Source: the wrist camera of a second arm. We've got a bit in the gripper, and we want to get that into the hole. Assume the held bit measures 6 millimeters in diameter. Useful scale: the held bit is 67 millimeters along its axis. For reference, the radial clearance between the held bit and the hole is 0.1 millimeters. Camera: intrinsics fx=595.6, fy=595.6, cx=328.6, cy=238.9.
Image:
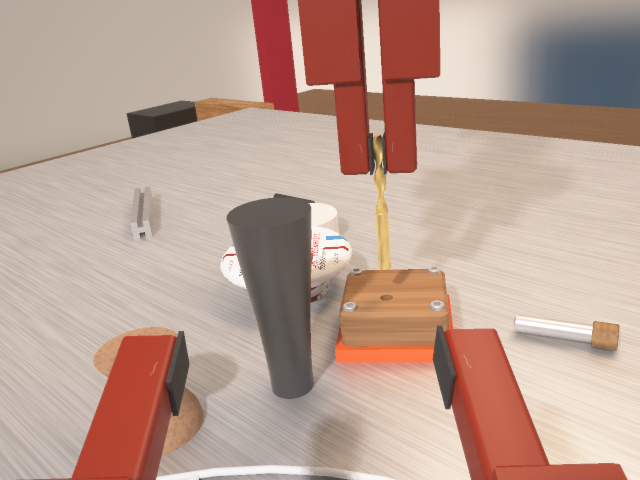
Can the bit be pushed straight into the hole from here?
Yes. It's lined up and straight, so guide it straight in.
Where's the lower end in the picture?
[384, 268]
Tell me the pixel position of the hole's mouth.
[386, 297]
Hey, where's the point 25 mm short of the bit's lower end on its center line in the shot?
[382, 221]
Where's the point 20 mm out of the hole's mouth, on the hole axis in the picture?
[384, 261]
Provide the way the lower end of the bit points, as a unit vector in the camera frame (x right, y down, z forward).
[0.09, 0.92, 0.39]
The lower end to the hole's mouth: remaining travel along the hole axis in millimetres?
16.2 mm
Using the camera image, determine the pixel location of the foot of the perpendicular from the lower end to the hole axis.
[384, 268]
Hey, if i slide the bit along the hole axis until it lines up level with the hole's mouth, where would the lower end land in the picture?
[386, 297]
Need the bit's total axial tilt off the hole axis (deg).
0
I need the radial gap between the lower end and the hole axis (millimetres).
0.1
